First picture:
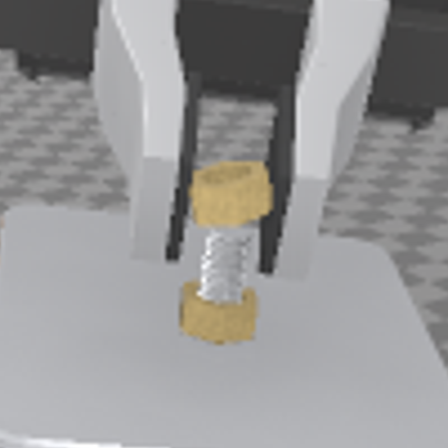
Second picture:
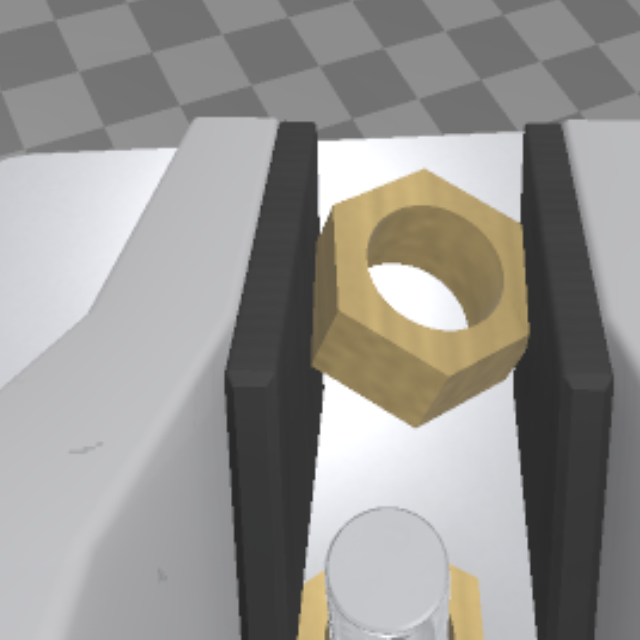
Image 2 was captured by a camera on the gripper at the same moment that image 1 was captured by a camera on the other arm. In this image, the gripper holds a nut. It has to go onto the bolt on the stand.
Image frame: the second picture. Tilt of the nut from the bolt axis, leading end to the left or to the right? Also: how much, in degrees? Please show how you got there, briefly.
Leading end at [403, 322]
10 mm back along its center line: [452, 236]
If it were straight, that would be at [403, 230]
The difference has a component of 49.5 px to the right
At about 16.71 px/mm, that's 49.5 / 16.71 = 3.0 mm
Its back end leans asin(3.0 / 10) = 17° that way, so its leading end points to the left
Answer: Left, 17 deg
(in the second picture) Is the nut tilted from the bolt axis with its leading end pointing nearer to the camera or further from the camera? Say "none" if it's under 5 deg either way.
none
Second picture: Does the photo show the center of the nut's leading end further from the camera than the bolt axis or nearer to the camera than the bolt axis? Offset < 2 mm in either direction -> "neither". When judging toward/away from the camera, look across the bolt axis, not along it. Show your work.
The second picture: leading end at [403, 322], bolt at [387, 566]
The first picture: leading end at [232, 213], bolt at [230, 230]
Let g be the gap along the axis, d the offset away from the second picture's camera, and s the offset to the right in the second picture
s ≈ 1.4 mm
In the second picture it looks 14.3 mm out along the axis: 0.38 g + 0.92 d - 0.02 s = 14.3
In the first picture it looks 2.9 mm out along the axis: 0.95 g - 0.32 d - 0.03 s = 2.9
Solving: g = 7.3 mm, d = 12.5 mm
Answer: Further
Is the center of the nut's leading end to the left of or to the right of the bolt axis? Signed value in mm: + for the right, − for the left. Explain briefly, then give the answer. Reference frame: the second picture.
Leading end at [403, 322], bolt at [387, 566]
Gap along the axis ≈ 7.3 mm
Pushed straight on, it lands at [404, 380]
Its miss has a component of 20.8 px to the right
Scale that way ≈ 15.31 px/mm
Offset = 20.8 / 15.31 = 1.4 mm
Answer: +1.4
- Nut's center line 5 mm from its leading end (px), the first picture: [228, 184]
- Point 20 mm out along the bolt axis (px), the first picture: [247, 119]
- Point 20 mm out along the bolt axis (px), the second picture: [381, 402]
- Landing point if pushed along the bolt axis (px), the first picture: [226, 254]
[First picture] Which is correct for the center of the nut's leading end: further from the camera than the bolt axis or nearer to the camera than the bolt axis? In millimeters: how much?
Nearer, 12.6 mm
